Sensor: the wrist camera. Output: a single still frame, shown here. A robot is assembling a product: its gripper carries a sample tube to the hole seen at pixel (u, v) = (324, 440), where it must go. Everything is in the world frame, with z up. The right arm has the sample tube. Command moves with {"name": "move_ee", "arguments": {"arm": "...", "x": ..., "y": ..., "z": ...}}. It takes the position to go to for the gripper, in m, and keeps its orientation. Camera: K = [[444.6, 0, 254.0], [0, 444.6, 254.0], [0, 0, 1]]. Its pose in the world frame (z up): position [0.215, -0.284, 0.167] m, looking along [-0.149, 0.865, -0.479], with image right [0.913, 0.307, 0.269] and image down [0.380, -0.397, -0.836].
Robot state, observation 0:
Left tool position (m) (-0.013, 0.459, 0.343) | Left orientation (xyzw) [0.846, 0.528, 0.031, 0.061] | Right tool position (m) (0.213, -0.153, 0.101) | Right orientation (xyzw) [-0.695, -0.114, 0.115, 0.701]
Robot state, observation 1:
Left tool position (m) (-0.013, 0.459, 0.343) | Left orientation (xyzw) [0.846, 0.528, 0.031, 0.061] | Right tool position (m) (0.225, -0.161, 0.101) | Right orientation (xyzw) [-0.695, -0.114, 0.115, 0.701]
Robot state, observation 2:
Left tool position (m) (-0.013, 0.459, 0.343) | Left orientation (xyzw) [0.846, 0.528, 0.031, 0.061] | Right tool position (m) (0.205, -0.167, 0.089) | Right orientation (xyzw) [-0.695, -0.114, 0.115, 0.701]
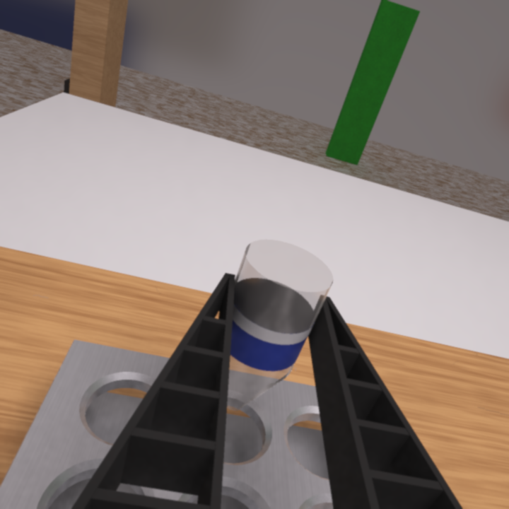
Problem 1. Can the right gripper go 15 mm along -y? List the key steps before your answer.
Now at (0.205, -0.167, 0.089)
Move by (0.000, -0.015, 0.000)
x: 0.205 + 0.000 = 0.205
y: -0.167 - 0.015 = -0.182
z: 0.089 + 0.000 = 0.089
Final answer: {"name": "move_ee", "arguments": {"arm": "right", "x": 0.205, "y": -0.182, "z": 0.089}}
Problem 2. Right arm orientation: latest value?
[-0.695, -0.114, 0.115, 0.701]
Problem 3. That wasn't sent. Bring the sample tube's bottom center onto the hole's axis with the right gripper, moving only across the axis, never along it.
{"name": "move_ee", "arguments": {"arm": "right", "x": 0.242, "y": -0.154, "z": 0.089}}
